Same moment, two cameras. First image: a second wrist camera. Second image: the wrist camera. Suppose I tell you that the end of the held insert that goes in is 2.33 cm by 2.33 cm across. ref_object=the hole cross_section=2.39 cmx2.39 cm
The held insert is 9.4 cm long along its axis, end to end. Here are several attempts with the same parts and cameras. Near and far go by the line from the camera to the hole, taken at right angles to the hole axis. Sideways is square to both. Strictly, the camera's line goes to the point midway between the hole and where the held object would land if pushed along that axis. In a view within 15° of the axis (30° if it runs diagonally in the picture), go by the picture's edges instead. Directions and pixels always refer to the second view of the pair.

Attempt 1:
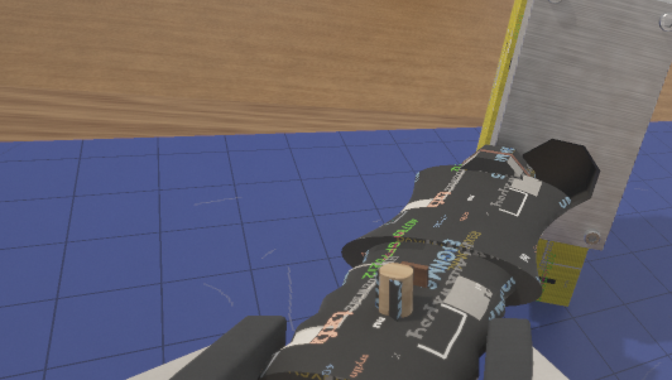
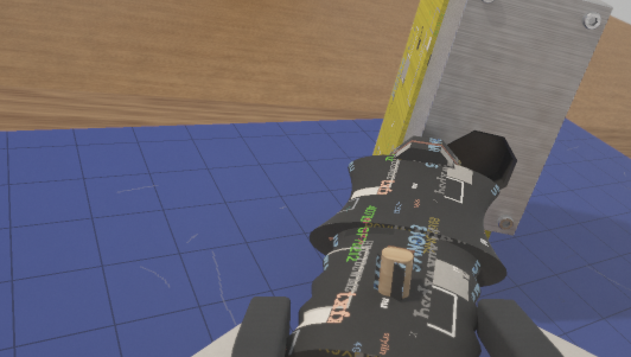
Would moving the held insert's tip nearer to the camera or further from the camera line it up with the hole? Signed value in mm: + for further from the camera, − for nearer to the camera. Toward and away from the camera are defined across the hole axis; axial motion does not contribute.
7.9
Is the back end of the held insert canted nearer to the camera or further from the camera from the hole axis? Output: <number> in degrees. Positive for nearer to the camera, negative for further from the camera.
12
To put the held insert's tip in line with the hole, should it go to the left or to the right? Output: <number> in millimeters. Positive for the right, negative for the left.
17.1
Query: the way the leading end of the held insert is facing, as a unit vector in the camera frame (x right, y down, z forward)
[0.20, -0.24, 0.95]

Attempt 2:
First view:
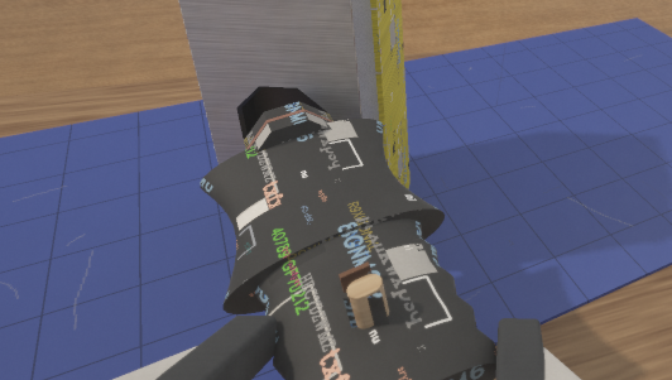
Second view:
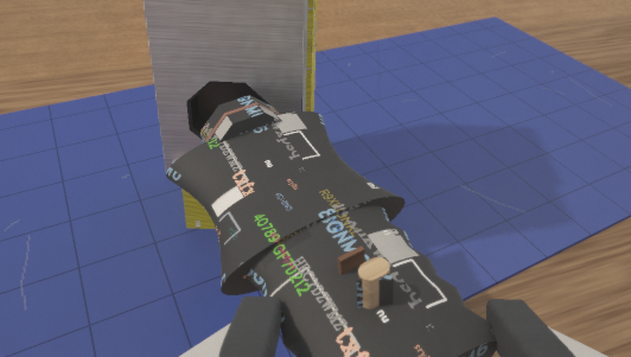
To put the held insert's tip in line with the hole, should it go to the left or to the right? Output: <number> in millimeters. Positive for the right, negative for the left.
-3.9
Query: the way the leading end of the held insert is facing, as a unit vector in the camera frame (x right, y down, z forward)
[-0.53, -0.43, 0.73]
